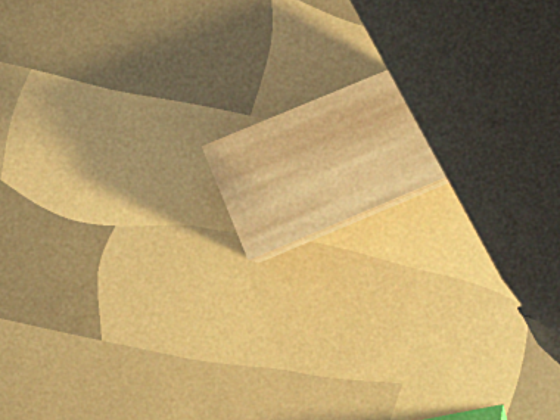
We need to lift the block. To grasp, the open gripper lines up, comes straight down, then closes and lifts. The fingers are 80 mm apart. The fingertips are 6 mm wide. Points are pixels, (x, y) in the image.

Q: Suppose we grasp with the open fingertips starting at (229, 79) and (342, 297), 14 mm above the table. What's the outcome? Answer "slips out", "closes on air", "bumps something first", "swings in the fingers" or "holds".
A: holds
